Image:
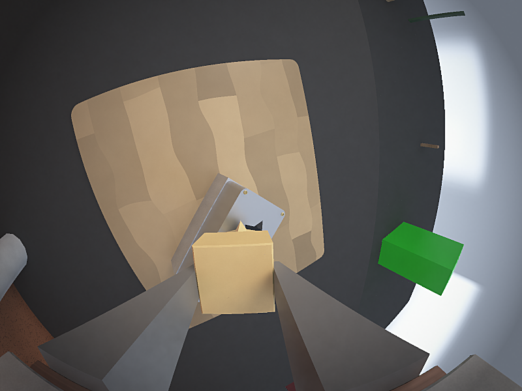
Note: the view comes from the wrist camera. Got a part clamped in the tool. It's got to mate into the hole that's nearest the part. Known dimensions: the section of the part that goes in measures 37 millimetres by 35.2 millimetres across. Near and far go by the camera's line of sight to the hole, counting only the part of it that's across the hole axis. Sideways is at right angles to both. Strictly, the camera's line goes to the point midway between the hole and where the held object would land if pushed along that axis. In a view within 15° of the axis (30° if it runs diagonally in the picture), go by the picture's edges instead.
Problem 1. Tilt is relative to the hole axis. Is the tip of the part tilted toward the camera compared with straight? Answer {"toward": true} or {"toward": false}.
{"toward": false}
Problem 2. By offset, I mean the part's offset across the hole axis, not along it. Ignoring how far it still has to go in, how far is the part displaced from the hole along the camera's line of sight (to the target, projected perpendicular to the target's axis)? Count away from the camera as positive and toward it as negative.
-19.3 mm
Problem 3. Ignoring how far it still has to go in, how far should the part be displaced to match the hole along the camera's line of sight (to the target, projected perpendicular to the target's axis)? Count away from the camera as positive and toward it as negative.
+19.3 mm
